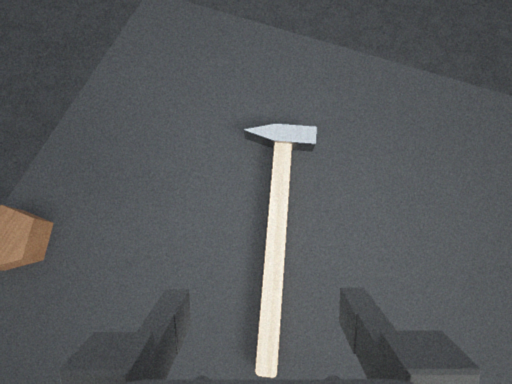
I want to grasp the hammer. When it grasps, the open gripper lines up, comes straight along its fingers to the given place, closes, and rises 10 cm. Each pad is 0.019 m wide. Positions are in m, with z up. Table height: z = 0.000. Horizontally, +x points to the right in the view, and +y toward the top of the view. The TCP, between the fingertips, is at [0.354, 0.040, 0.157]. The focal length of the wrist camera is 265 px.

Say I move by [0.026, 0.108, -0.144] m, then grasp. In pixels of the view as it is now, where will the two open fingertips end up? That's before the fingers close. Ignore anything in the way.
[252, 186] and [318, 185]

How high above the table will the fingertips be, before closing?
0.012 m

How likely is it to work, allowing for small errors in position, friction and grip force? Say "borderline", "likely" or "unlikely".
likely
